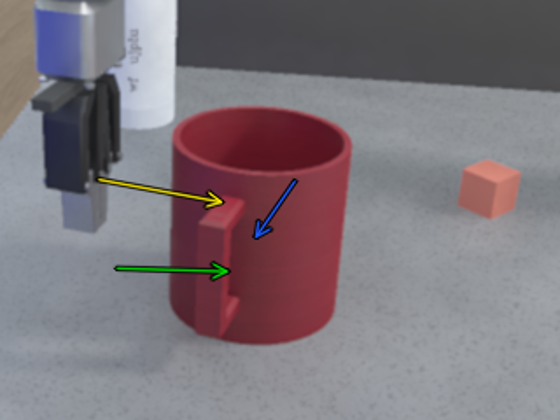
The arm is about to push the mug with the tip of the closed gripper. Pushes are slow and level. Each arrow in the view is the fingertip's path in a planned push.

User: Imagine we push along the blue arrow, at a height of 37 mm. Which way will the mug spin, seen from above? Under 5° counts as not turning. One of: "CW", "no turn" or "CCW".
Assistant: no turn
